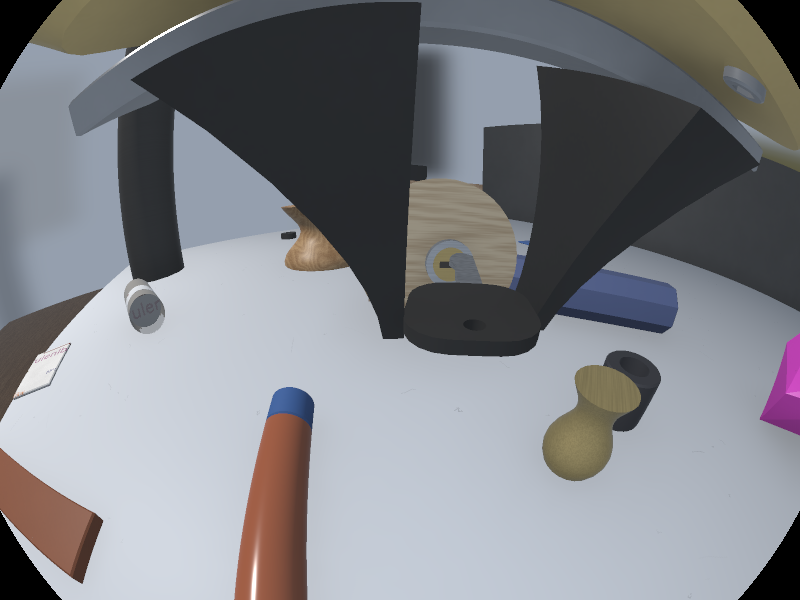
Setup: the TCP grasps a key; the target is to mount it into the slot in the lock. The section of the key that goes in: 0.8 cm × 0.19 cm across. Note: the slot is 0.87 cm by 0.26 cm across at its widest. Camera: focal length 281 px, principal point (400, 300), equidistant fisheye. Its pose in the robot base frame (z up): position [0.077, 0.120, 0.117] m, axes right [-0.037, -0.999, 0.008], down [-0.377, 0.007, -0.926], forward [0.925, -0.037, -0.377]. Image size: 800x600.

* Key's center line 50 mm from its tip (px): (473, 329)
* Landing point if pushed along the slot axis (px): (451, 247)
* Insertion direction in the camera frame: [-0.04, -0.38, 0.93]
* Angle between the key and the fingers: 67.9°
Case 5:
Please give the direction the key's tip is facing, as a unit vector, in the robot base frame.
[0.98, -0.19, 0.03]
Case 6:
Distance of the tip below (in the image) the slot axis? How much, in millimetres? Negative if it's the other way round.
-7.1
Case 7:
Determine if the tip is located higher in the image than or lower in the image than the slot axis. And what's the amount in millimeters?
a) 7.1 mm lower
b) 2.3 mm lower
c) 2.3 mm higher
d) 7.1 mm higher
d
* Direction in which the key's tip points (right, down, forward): [0.15, -0.40, 0.90]
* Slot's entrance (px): (450, 264)
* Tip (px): (460, 255)
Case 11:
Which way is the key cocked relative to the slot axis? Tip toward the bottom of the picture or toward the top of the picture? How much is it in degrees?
Up, 1.8°
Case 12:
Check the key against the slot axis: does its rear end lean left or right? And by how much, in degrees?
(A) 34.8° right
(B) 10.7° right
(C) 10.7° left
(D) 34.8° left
C
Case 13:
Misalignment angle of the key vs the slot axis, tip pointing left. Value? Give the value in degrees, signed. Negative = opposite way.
-10.7
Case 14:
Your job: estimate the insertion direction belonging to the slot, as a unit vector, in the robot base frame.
[1.00, 0.00, 0.00]
